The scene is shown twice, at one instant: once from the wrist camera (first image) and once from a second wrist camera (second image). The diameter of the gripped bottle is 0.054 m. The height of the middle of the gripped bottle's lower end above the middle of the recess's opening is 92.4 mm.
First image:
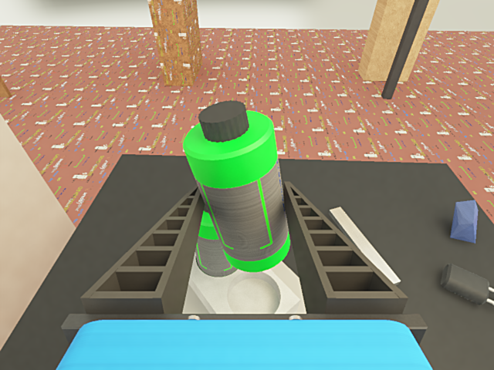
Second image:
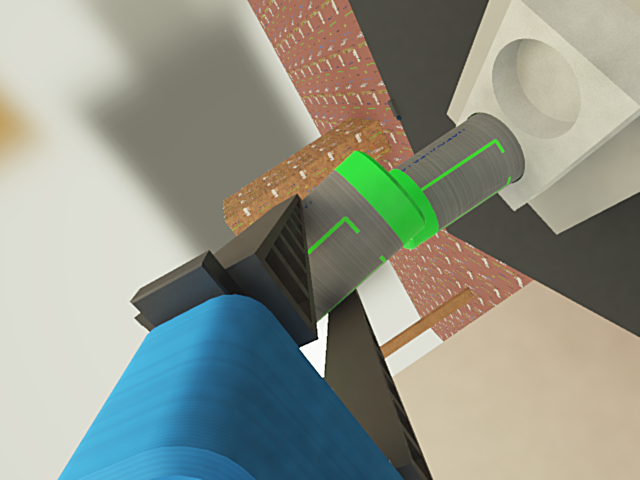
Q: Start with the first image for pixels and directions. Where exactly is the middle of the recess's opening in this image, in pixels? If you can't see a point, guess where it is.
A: [253, 294]
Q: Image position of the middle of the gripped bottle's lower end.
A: [256, 245]
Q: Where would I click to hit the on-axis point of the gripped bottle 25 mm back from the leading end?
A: [251, 224]
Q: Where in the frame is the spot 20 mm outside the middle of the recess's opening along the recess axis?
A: [254, 285]
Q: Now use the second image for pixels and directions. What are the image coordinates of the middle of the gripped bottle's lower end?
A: [391, 187]
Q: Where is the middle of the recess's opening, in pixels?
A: [531, 92]
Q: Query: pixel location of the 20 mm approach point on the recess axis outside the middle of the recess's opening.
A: [501, 112]
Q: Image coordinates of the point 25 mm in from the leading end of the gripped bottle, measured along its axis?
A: [355, 219]
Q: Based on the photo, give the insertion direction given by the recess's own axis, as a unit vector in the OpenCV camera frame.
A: [0.83, -0.55, 0.02]
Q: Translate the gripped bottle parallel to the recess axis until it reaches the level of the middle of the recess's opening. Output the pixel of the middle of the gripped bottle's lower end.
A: [535, 91]
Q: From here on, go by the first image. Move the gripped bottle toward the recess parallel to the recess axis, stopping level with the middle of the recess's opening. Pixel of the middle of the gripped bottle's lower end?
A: [254, 296]
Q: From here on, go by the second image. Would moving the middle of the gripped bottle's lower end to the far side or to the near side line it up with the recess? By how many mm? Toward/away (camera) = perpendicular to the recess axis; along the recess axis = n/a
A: 2.4 mm to the far side
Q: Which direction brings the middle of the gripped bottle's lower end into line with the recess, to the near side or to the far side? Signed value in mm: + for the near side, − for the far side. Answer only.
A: -2.4
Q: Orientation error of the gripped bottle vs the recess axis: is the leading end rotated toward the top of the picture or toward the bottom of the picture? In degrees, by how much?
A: 9 deg up
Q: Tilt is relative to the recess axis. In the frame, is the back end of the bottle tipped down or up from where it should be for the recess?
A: down
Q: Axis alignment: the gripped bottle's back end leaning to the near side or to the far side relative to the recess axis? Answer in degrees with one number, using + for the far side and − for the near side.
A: 7
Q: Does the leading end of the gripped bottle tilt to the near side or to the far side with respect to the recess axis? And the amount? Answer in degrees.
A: 7 deg to the near side
